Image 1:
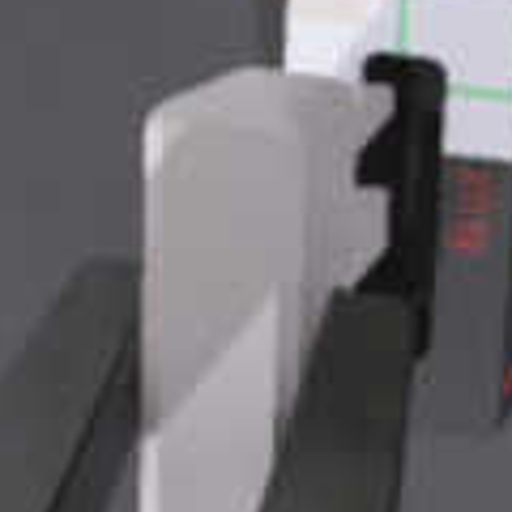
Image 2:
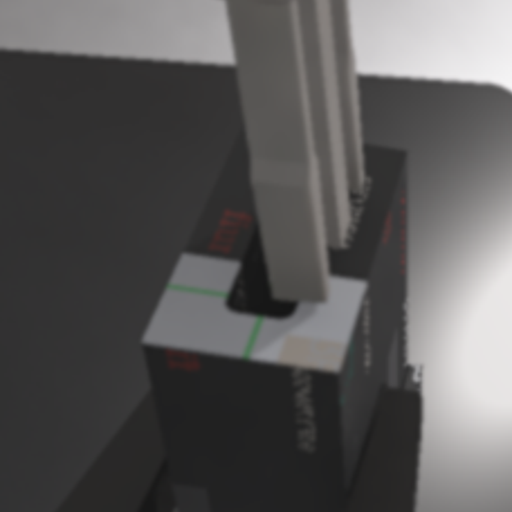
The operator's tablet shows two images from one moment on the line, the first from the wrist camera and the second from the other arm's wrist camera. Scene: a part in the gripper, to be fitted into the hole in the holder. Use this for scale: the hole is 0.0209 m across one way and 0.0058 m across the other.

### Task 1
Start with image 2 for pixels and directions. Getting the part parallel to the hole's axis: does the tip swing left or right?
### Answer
Left
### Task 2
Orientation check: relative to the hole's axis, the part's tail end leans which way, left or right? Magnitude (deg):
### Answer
3° left
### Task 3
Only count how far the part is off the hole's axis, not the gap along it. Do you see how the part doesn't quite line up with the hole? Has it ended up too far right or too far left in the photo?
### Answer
It's ended up too far right.
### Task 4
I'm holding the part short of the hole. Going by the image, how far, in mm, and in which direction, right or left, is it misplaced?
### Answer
2.9 mm, right
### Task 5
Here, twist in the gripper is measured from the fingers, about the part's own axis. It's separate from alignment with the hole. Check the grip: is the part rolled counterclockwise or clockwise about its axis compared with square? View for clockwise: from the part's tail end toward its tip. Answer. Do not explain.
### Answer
Counterclockwise
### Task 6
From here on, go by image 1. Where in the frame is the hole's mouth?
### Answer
(396, 209)
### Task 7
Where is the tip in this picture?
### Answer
(353, 214)
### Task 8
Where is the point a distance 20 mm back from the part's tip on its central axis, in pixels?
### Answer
(307, 259)
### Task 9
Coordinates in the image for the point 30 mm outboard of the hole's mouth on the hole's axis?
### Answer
(305, 276)
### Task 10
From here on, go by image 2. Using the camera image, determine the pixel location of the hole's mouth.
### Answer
(287, 237)
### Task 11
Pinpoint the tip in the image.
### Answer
(320, 235)
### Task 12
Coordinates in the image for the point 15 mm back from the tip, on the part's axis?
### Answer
(302, 83)
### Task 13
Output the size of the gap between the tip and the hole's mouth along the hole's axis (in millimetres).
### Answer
0.3
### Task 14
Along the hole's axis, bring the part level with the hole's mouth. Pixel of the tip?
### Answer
(320, 237)
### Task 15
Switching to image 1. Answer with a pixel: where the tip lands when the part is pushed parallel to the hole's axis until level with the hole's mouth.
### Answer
(354, 214)
